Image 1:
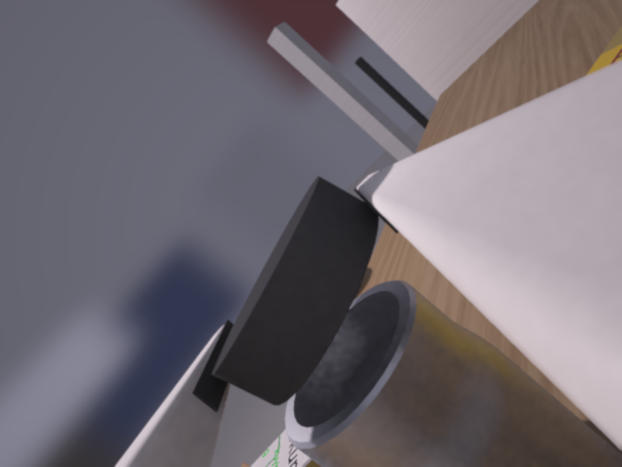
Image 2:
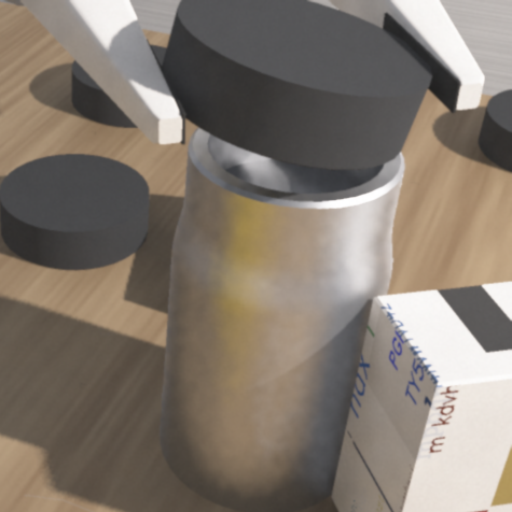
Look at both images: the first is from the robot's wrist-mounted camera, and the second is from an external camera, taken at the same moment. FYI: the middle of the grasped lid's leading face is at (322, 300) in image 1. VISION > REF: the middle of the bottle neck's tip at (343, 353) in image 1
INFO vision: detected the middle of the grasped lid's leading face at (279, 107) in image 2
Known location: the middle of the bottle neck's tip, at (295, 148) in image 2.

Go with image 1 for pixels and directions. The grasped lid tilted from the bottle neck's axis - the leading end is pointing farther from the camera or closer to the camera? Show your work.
If it were straight, the grasped lid would be seen about 75° from end-on
It's seen about 78° from end-on
Its tail end leans 78 - 75 = 3° farther from the camera, so its leading end points closer to the camera
Answer: closer
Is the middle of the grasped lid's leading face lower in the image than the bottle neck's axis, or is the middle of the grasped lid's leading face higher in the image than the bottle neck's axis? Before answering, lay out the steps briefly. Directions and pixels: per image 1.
Leading end at (322, 300), bottle neck at (343, 353)
Gap along the axis ≈ 12.3 mm
Pushed straight on, it lands at (358, 330)
Its miss has a component of 27.3 px up in the image
Scale that way ≈ 4.0 px/mm
Offset = 27.3 / 4.0 = 6.8 mm
Answer: higher
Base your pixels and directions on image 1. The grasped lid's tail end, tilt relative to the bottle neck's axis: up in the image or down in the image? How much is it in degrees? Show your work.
Leading end at (322, 300)
10 mm back along its center line: (287, 282)
If it were straight, that would be at (291, 276)
The difference has a component of 7.6 px down in the image
At about 4.05 px/mm, that's 7.6 / 4.05 = 1.9 mm
Its tail end leans asin(1.9 / 10) = 11° that way, so its leading end points up in the image
Answer: 11 degrees down
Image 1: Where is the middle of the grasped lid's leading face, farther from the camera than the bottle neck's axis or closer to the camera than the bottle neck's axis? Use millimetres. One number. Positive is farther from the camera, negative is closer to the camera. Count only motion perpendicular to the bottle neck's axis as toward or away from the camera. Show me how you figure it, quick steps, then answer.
Image 1: leading end at (322, 300), bottle neck at (343, 353)
Image 2: leading end at (279, 107), bottle neck at (295, 148)
Let g be the gap along the axis, d the offset away from image 1's camera, and s the offset downward in image 1
s ≈ -6.8 mm
In image 1 it looks 11.8 mm out along the axis: 0.93 g + 0.37 d + 0.01 s = 11.8
In image 2 it looks 8.3 mm out along the axis: 0.88 g - 0.36 d + 0.3 s = 8.3
Solving: g = 12.3 mm, d = 1.3 mm
Answer: +1.3
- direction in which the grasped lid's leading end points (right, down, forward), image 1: [0.87, 0.48, 0.10]
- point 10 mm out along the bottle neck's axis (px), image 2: (300, 108)
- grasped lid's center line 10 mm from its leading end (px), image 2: (294, 64)
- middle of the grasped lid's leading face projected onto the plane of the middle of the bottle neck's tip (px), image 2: (273, 157)
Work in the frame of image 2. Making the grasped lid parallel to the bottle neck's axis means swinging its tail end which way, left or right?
left
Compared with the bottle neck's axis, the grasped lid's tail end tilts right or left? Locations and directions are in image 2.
right
